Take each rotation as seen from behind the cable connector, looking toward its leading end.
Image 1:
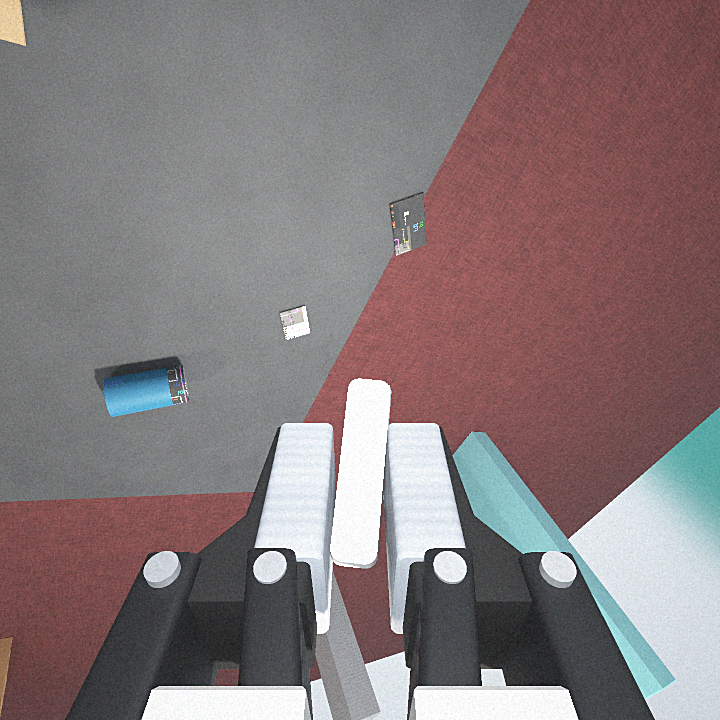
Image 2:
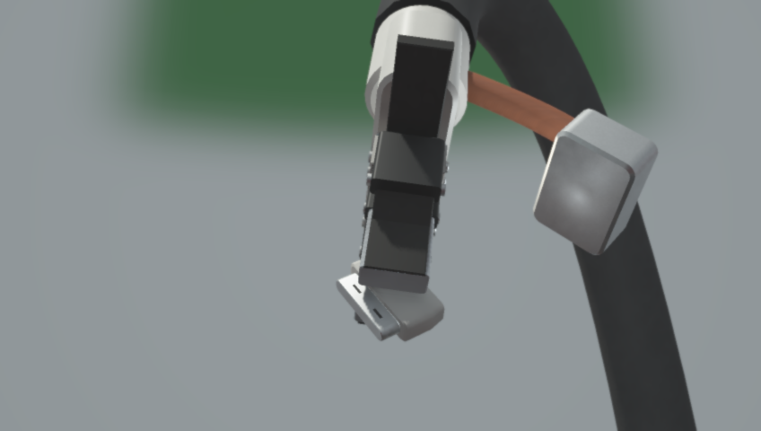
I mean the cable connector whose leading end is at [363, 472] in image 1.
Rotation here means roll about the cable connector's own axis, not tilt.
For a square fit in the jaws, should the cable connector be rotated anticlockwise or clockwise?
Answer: Anticlockwise
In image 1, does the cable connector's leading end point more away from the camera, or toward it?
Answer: Away
